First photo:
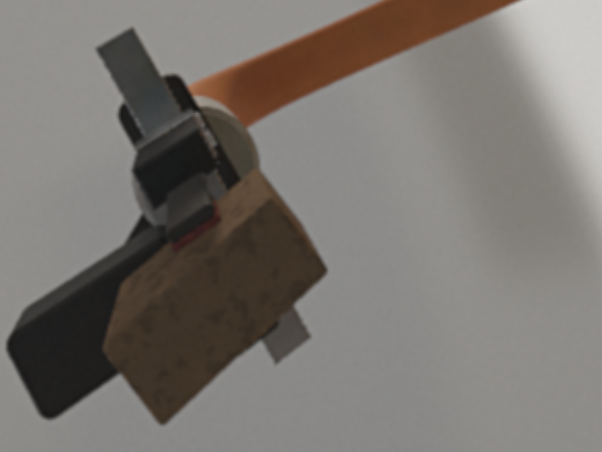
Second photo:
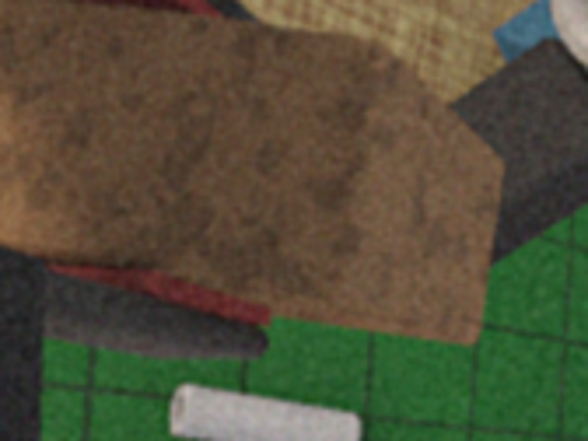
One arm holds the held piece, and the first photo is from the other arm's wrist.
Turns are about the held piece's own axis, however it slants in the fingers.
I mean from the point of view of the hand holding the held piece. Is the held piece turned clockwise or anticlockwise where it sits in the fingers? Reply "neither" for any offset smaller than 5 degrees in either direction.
Clockwise
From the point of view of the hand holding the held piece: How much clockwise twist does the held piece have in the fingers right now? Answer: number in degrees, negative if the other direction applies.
8
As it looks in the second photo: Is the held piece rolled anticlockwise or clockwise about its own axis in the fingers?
Clockwise
